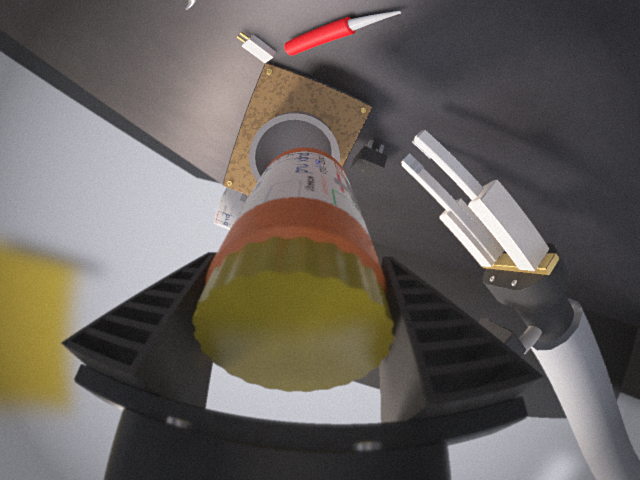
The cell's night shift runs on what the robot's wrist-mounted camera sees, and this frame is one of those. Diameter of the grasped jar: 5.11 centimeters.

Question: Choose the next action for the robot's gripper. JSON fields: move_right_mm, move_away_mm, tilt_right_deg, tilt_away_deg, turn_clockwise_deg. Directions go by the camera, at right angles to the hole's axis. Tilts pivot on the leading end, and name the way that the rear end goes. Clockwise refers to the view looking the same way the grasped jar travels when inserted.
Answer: {"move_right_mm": -10.0, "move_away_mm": -8.7, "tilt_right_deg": 1, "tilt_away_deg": 0, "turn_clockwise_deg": 0}
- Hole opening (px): [293, 158]
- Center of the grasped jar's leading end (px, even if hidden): [304, 189]
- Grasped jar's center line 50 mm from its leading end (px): [301, 230]
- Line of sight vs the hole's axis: 14 deg
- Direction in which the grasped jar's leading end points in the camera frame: [-0.02, -0.52, 0.86]
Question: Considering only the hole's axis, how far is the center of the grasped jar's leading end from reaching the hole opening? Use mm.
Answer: Unclear when looking along the axis: roughly 24 to 44 mm. A look from the side would help.
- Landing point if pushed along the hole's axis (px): [306, 172]
